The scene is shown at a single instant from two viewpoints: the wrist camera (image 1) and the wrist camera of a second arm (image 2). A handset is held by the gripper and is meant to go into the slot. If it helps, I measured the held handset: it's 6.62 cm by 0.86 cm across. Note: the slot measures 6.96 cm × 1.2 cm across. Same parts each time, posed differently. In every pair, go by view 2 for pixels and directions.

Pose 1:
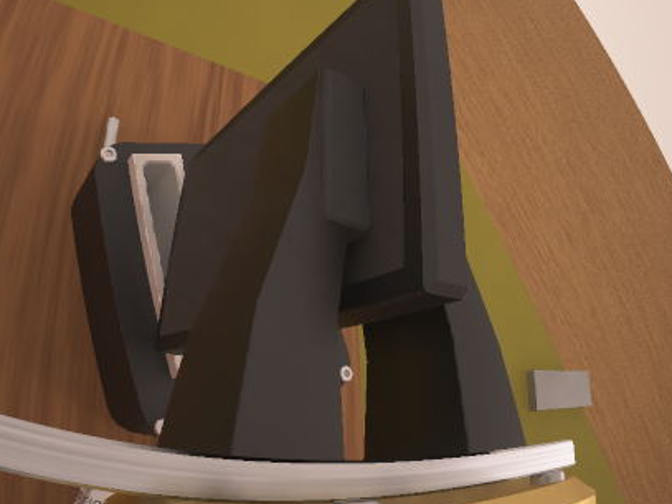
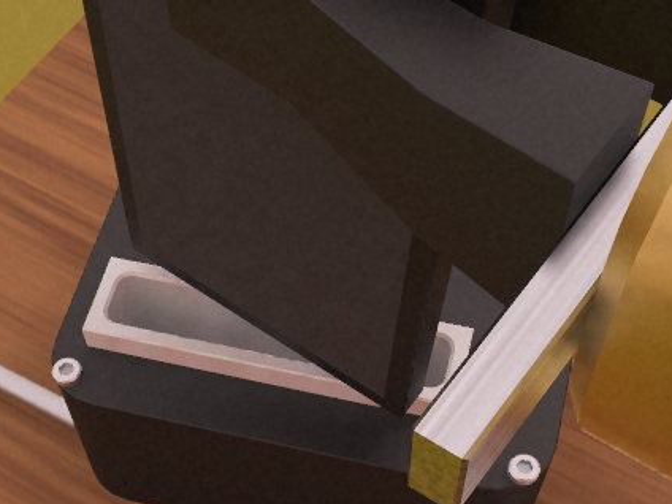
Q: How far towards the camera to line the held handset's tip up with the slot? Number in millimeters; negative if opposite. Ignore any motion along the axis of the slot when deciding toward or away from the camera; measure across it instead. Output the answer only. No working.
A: 0.4
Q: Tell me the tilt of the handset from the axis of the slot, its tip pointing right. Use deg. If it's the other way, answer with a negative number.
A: -2
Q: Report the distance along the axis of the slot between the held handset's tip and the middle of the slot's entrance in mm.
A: 2.8 mm

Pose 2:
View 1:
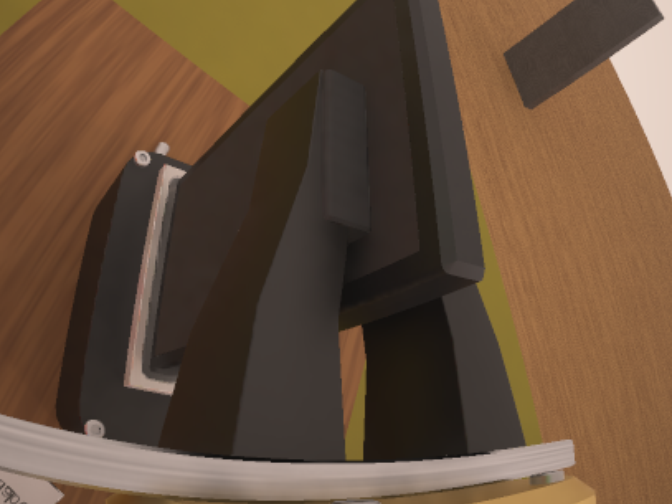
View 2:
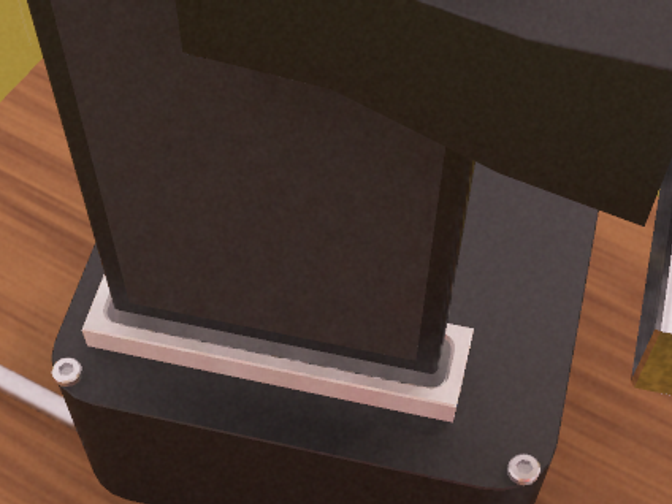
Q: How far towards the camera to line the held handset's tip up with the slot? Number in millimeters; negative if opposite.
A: 0.0
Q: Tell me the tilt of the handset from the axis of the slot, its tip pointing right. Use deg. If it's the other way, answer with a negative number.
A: 0
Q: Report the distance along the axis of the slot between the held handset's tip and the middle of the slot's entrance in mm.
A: 0.1 mm

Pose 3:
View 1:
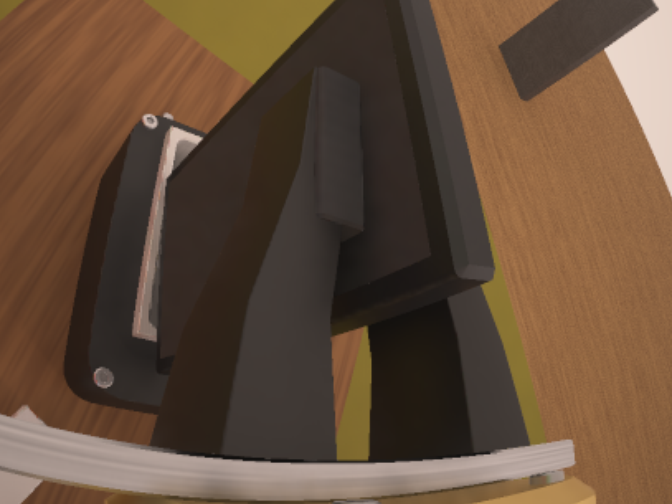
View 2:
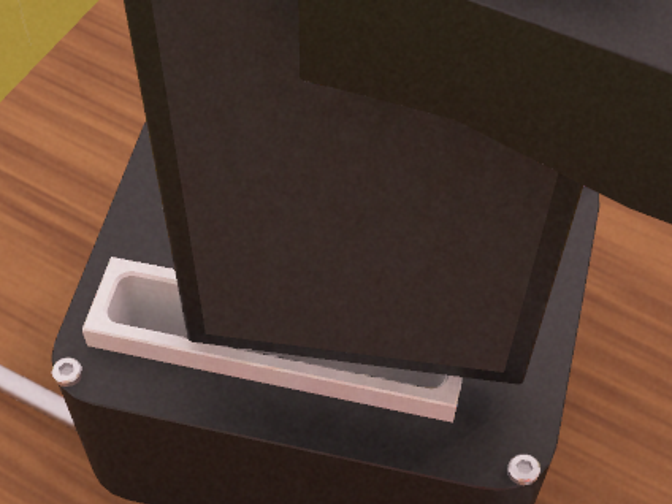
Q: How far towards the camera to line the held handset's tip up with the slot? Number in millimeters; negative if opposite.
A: -5.3
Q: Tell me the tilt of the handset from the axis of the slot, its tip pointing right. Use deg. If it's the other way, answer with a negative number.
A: 0
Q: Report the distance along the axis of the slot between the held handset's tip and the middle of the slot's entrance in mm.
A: 0.4 mm

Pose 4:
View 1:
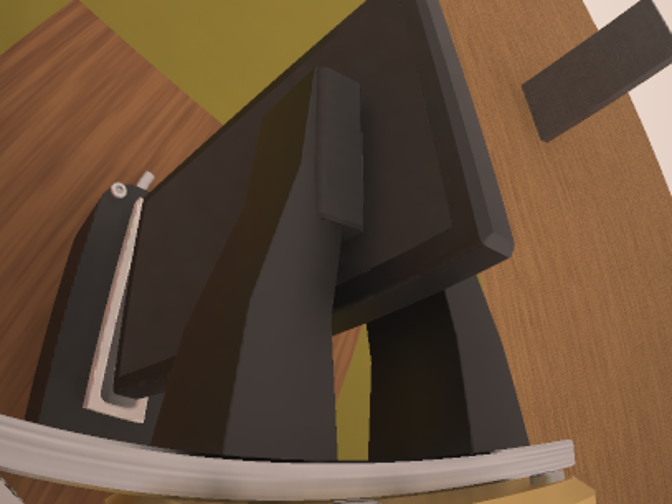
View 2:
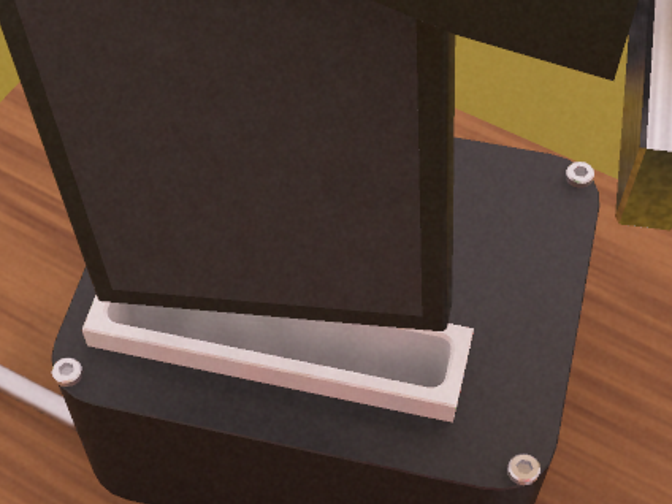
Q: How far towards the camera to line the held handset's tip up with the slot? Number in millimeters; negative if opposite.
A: -5.2
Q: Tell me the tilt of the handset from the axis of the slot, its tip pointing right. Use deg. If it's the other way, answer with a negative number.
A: 4
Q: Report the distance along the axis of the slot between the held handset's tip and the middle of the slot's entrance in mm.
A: 15.7 mm
